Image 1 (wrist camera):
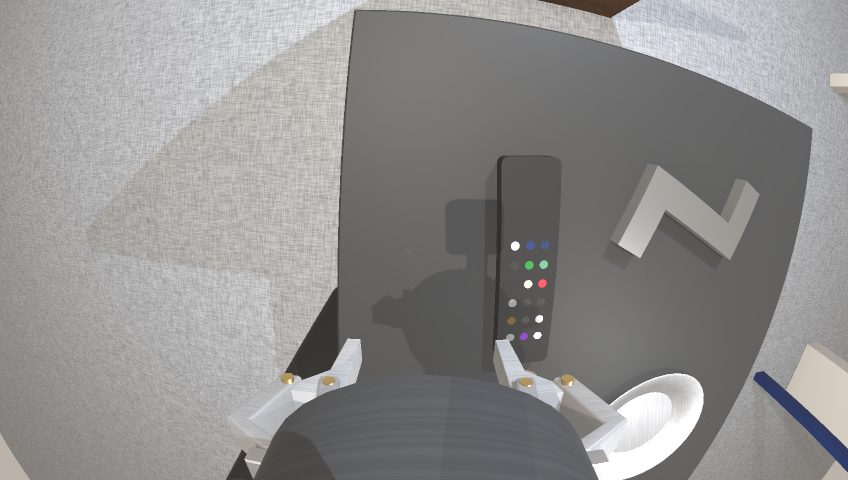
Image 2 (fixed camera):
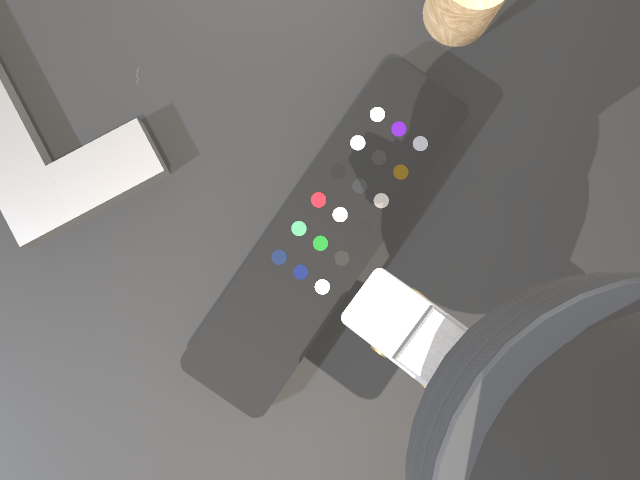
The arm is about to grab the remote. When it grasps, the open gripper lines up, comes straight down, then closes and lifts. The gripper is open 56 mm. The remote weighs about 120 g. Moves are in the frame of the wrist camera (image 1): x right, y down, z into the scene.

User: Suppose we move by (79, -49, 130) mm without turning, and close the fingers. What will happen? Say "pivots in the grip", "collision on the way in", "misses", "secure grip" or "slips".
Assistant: secure grip

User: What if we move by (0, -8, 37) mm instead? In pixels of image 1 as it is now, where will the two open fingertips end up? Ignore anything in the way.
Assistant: (372, 313) and (481, 314)

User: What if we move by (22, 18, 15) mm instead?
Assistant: (415, 379) and (532, 376)
